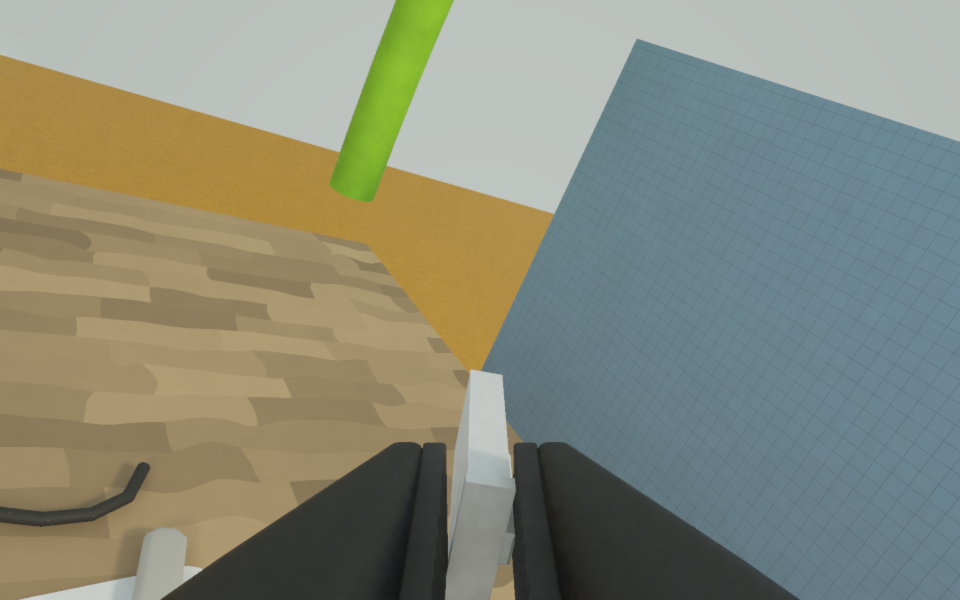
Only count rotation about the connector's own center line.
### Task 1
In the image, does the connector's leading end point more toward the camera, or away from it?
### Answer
away

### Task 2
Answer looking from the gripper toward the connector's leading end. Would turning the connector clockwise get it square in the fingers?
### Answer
no

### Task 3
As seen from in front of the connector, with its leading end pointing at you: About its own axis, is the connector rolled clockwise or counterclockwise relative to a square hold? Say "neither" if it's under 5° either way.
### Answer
counterclockwise

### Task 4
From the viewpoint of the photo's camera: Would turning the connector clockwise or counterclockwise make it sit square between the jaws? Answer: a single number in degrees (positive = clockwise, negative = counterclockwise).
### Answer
-11
